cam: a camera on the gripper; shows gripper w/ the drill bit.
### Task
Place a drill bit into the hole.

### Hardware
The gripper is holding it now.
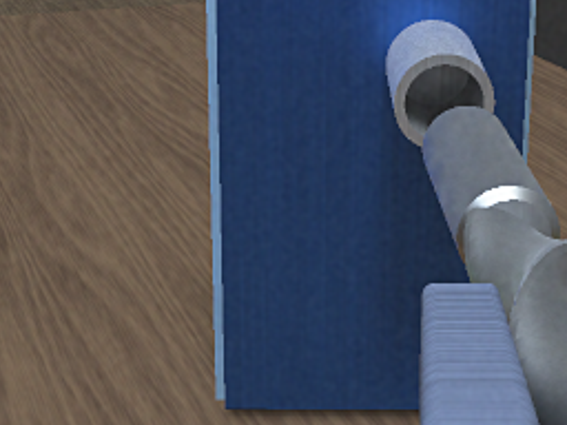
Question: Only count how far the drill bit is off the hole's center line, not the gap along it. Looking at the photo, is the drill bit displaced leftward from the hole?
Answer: No
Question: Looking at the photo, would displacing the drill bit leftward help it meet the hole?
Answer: Yes
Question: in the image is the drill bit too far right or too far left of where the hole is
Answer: too far right
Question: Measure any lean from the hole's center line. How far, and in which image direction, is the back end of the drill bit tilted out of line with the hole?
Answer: 2.1° to the right
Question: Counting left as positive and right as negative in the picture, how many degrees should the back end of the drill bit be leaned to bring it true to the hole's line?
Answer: 2.1°
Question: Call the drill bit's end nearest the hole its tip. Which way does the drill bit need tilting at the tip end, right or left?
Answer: Right
